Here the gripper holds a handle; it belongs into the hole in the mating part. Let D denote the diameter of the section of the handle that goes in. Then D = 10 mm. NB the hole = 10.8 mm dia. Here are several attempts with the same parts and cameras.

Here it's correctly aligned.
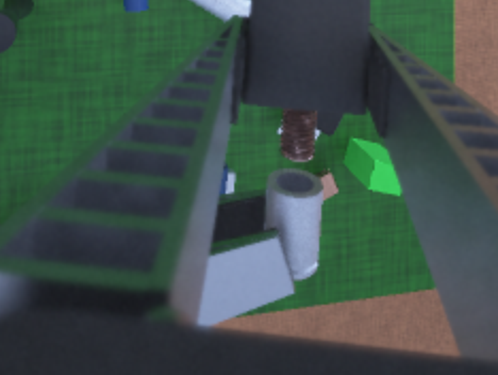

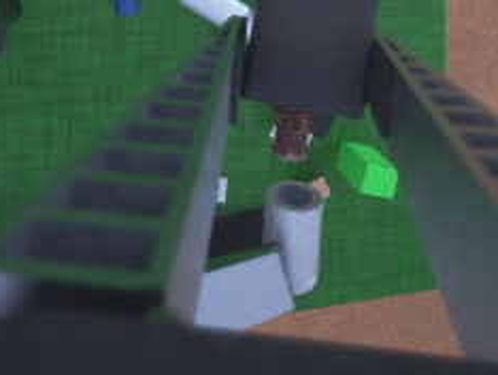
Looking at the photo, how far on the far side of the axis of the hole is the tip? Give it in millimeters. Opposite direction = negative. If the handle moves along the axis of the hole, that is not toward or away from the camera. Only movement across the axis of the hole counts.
3.0
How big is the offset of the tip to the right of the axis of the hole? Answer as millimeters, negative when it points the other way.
-2.3
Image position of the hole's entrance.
(293, 195)
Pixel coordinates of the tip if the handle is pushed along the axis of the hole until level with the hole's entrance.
(286, 188)
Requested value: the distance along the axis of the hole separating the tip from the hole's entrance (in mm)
10.5 mm

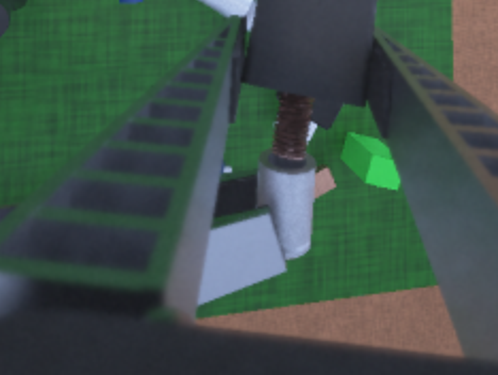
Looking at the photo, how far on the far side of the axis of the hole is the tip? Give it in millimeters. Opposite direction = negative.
-1.5
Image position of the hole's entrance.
(287, 159)
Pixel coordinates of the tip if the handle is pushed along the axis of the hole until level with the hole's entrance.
(287, 162)
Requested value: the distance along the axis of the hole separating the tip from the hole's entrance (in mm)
2.4 mm

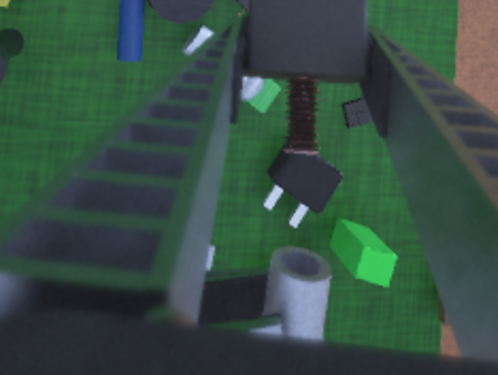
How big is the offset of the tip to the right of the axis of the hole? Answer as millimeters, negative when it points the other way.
-4.0
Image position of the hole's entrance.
(301, 263)
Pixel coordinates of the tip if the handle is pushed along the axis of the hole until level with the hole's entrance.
(285, 260)
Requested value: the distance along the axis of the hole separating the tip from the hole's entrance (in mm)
27.9 mm

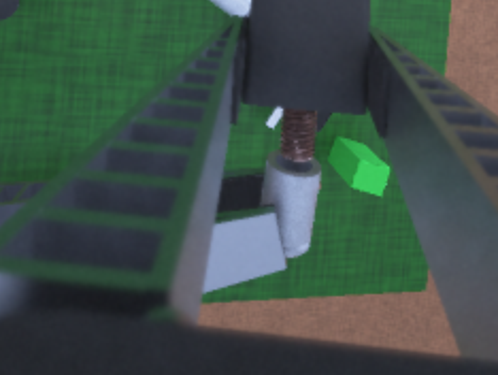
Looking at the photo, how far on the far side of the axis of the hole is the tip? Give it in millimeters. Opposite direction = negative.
-3.1
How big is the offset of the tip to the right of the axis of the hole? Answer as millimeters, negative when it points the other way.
0.4
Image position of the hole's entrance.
(294, 162)
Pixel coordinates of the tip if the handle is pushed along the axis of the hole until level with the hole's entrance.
(294, 167)
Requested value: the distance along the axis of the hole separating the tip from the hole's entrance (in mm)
4.2 mm

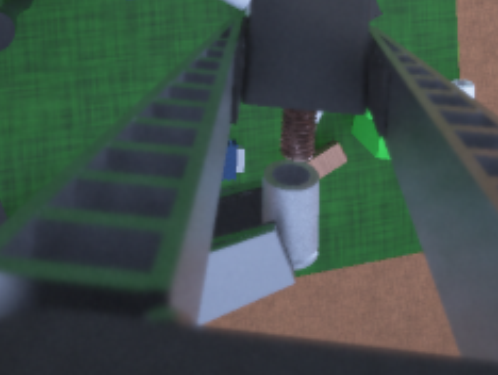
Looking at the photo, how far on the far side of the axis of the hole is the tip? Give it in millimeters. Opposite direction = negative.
-0.1
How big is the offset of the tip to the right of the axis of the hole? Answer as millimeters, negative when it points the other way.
1.6
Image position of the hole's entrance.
(291, 174)
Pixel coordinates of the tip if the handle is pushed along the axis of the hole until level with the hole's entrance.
(296, 175)
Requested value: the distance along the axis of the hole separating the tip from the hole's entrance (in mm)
6.4 mm

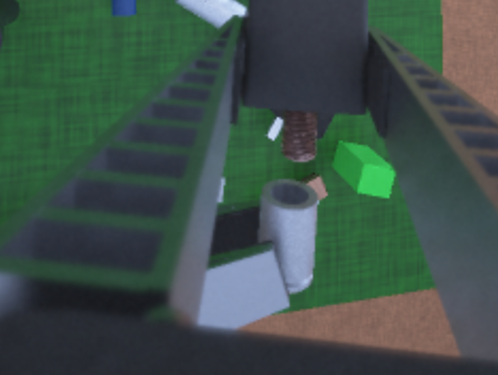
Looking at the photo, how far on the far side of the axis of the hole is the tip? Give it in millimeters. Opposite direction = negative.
2.7
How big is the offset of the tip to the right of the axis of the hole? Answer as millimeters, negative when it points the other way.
1.7
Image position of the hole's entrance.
(289, 193)
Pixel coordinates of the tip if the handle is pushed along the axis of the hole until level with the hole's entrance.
(296, 189)
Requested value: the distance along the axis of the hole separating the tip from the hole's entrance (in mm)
10.5 mm
